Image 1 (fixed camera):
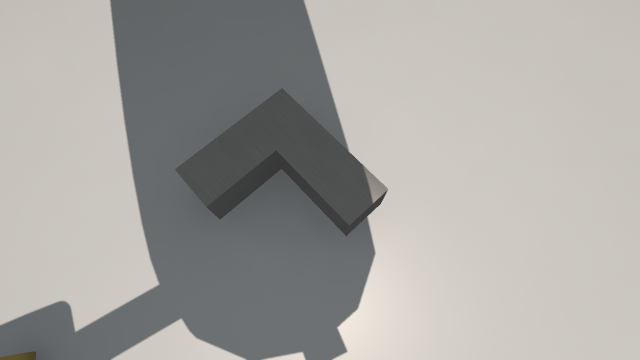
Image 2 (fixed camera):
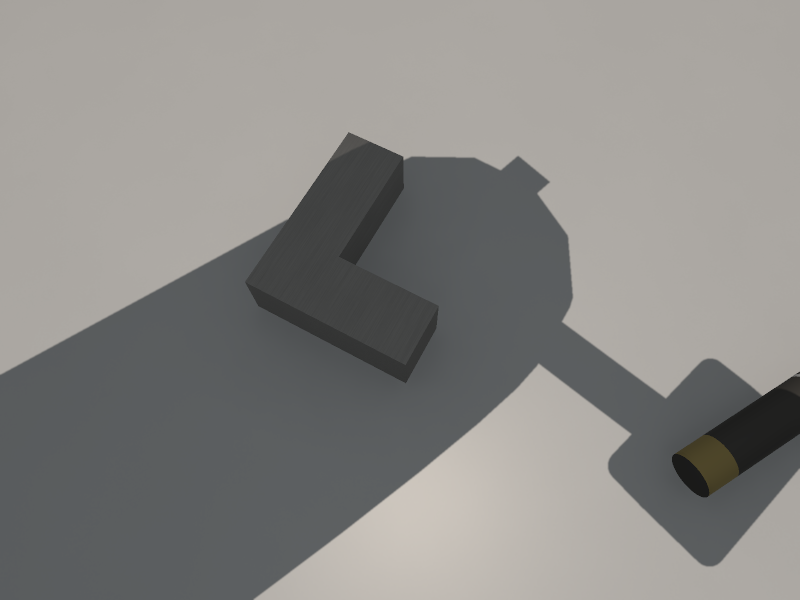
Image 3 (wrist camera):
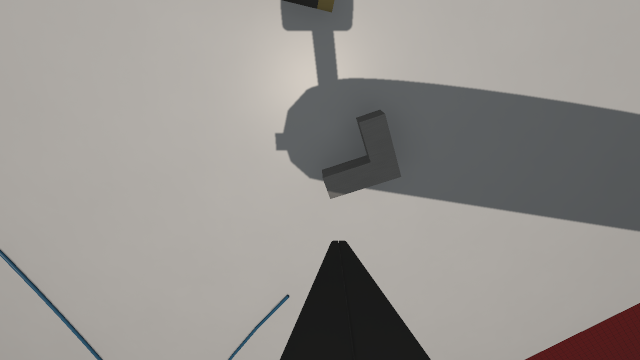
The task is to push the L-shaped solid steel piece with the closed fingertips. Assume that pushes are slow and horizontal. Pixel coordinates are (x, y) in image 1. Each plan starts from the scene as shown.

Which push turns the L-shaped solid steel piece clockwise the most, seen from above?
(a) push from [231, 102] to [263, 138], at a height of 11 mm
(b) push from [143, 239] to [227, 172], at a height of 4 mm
(b)
